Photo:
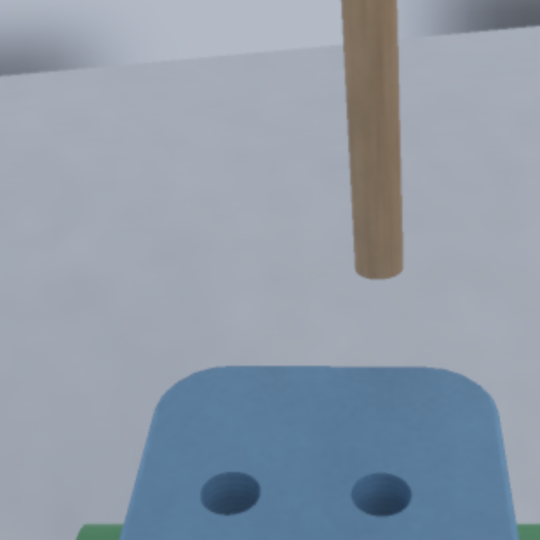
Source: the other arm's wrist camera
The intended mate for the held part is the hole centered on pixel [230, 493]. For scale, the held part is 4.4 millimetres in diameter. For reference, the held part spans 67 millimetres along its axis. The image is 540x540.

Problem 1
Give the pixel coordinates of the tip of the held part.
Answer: [379, 267]
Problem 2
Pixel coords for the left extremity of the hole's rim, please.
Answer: [200, 494]
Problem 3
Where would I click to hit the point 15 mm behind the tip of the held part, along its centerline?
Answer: [373, 110]
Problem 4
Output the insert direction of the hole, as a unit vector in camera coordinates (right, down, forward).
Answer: [0.00, 0.82, 0.57]
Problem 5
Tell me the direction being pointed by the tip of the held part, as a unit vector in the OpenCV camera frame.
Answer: [0.05, 0.85, 0.52]
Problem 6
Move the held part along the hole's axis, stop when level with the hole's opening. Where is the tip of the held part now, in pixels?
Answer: [378, 323]
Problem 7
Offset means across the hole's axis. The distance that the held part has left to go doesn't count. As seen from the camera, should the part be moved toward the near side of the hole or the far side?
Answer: near
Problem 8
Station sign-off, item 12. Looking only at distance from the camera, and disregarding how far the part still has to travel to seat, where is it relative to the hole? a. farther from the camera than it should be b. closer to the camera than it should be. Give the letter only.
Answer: a
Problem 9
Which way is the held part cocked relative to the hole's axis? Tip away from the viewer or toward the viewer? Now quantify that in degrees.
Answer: 4 degrees toward
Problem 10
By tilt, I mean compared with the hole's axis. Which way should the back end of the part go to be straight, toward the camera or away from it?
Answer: Toward the camera, by 4°.
